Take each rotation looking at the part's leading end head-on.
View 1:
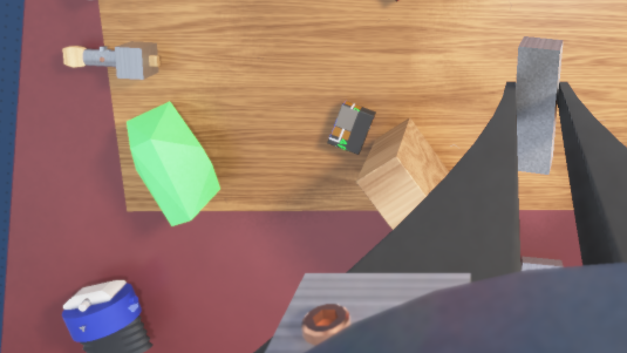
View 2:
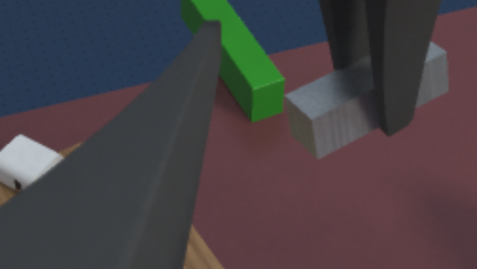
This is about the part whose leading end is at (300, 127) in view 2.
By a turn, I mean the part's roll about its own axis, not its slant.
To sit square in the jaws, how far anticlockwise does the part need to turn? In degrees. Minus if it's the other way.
-9
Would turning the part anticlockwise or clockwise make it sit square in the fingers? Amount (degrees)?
9° clockwise
